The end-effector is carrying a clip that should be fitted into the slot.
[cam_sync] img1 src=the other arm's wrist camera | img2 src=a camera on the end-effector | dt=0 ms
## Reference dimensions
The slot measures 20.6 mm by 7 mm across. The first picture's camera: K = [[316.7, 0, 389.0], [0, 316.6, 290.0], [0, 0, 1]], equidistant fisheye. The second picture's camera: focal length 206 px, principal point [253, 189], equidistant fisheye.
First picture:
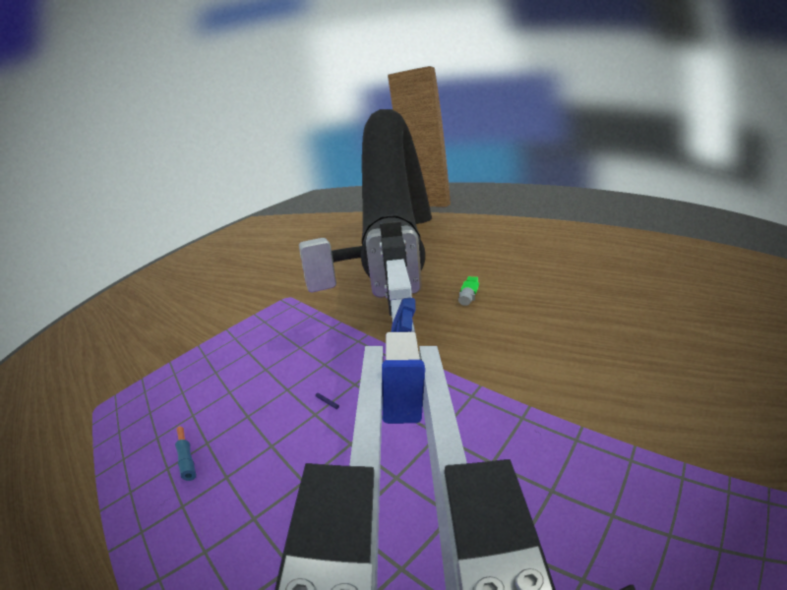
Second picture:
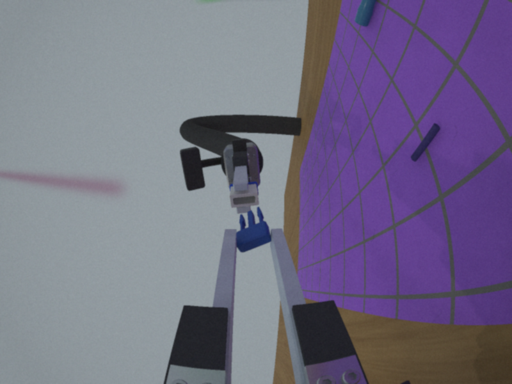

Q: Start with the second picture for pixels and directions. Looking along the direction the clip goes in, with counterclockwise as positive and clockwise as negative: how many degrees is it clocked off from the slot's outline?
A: 20°
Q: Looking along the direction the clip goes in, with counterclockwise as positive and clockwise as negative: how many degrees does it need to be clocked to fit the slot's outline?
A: -20°
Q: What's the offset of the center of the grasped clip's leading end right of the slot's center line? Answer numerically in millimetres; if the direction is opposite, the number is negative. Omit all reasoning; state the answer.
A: +5.0
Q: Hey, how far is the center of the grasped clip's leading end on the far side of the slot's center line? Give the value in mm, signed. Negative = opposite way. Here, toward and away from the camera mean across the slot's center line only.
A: +1.1
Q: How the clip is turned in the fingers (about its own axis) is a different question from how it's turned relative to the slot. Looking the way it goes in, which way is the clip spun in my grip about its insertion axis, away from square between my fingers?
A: Counterclockwise
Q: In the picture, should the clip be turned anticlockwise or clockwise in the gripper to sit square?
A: clockwise
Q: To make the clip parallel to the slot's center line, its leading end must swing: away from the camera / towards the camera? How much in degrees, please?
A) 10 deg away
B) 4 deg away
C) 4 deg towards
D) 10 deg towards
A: B
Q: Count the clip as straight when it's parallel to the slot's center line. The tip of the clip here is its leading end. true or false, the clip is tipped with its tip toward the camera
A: true
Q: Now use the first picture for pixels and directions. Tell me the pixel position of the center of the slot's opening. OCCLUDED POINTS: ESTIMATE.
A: [400, 357]
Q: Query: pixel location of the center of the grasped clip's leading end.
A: [401, 341]
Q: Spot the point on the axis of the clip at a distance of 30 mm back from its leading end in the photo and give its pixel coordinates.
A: [403, 318]
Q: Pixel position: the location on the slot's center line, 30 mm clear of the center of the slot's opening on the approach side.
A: [398, 328]
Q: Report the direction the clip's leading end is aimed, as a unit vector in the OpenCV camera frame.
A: [-0.07, 0.33, -0.94]
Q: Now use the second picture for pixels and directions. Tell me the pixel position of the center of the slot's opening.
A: [244, 200]
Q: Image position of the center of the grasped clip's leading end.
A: [250, 213]
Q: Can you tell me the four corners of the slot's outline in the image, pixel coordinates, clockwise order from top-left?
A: [232, 198], [255, 195], [255, 202], [233, 205]
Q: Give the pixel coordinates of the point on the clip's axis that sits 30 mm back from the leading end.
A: [253, 235]
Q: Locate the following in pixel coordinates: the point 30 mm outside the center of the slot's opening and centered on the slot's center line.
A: [244, 215]
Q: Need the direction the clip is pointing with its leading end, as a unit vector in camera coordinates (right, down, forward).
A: [-0.06, -0.41, 0.91]
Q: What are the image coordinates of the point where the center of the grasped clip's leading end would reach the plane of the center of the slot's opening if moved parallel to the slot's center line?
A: [249, 201]
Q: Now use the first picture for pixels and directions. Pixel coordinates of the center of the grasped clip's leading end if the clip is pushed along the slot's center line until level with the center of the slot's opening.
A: [403, 366]
